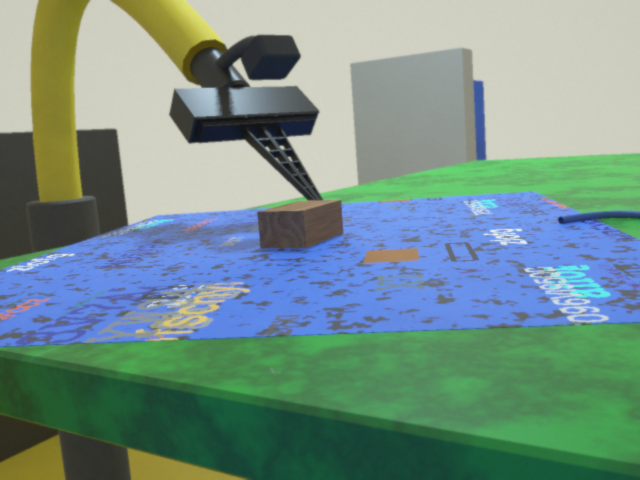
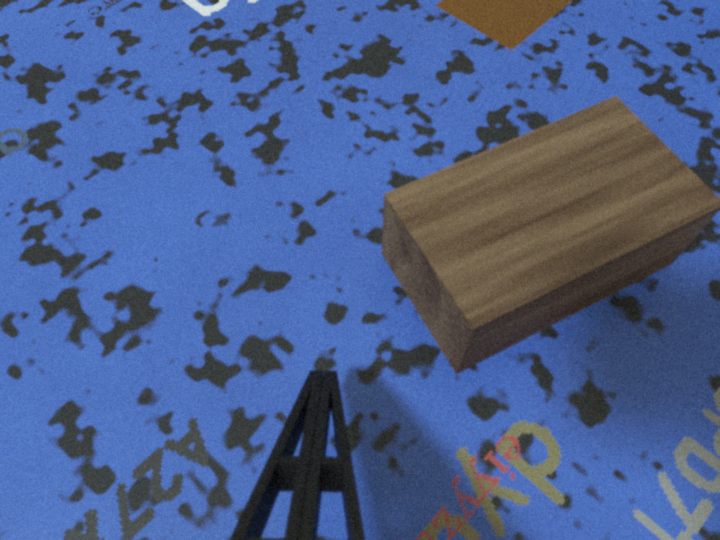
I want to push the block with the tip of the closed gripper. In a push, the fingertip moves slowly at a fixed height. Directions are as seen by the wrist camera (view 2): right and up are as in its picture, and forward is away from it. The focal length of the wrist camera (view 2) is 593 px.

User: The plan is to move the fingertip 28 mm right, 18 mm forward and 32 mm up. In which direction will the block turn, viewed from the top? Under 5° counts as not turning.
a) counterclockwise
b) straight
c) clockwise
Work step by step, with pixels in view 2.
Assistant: The push goes from [323, 380] to [442, 234].
In view 2, it goes mostly up.
The center of mass is at [538, 231].
The push's line passes left of the center of mass.
Pushing up, left of the center of mass, turns it clockwise.
Answer: c
